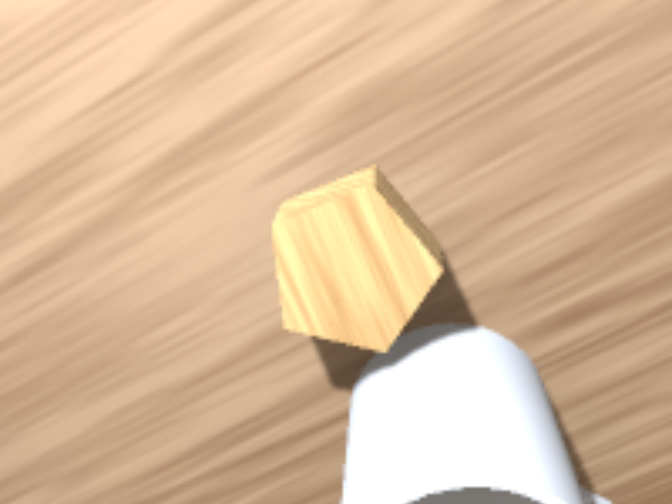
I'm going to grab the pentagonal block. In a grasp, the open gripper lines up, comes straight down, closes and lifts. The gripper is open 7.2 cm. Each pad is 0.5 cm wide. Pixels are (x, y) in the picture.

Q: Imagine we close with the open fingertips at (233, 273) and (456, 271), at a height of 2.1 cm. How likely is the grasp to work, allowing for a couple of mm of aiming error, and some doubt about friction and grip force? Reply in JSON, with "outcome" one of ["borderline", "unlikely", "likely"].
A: {"outcome": "likely"}
